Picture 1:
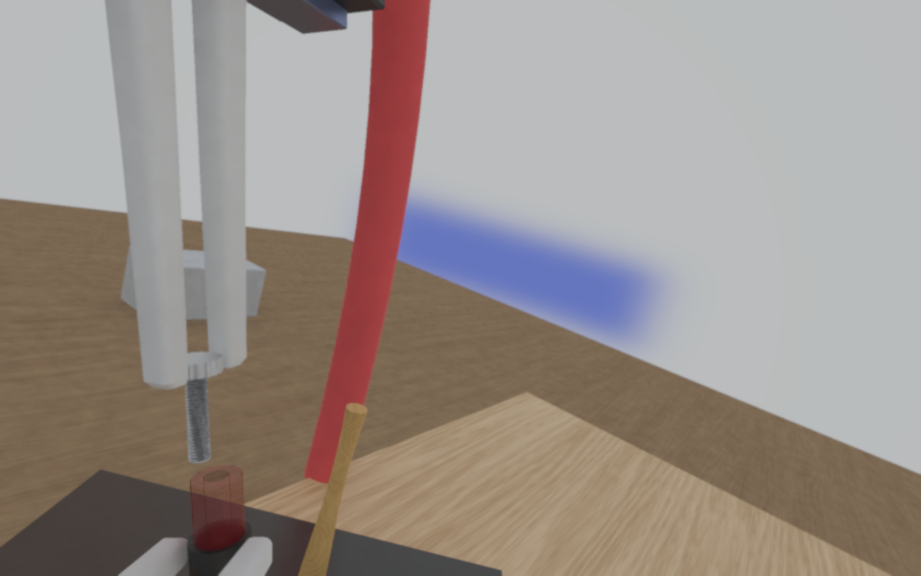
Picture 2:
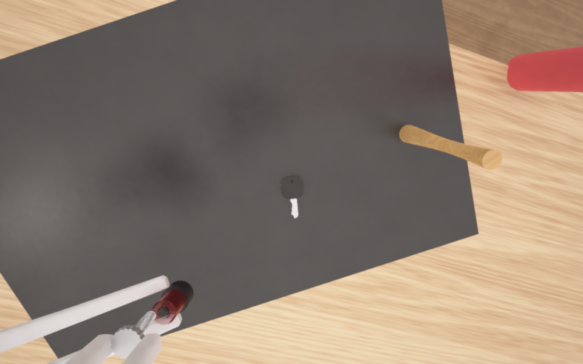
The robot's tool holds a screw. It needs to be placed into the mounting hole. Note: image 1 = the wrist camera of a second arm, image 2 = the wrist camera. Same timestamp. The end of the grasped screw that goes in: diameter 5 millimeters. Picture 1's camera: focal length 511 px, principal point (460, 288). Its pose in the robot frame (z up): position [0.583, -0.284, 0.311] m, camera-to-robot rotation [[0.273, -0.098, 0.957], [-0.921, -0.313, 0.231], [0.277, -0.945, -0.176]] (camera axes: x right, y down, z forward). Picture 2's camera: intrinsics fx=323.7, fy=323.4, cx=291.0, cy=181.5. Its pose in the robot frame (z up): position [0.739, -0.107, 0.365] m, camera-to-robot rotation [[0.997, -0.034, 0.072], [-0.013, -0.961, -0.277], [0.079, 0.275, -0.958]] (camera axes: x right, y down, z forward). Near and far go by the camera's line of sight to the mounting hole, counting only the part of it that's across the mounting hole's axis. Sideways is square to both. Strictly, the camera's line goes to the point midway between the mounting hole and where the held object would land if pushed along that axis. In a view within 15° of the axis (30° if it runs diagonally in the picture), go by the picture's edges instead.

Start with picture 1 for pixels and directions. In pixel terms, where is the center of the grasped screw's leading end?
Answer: (199, 459)

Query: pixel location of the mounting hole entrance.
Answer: (216, 475)

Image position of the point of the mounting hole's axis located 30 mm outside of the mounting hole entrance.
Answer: (209, 361)

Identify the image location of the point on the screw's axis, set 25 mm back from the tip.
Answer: (195, 360)

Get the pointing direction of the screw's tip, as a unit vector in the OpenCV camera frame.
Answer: [-0.02, 0.99, 0.13]

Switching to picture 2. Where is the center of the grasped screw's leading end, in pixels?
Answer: (151, 315)

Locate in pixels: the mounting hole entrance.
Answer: (163, 312)

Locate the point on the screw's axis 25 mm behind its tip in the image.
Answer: (126, 343)

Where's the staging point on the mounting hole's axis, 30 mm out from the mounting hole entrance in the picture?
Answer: (136, 343)

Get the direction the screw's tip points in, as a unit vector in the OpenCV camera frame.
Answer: [-0.05, -0.02, 1.00]

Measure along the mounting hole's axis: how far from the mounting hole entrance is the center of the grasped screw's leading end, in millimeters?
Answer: 6.1 mm

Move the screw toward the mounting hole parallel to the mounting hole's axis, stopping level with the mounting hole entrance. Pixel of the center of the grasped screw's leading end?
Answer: (155, 310)

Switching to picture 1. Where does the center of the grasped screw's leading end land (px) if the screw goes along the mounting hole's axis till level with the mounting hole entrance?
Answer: (201, 482)

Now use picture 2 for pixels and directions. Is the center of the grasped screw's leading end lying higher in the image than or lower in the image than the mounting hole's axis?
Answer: higher

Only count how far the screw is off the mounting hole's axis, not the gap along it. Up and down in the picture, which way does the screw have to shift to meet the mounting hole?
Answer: Down

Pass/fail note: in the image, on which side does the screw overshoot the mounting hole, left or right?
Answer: Left

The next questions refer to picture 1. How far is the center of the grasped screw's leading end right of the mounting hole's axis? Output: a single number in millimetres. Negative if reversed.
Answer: -3.5
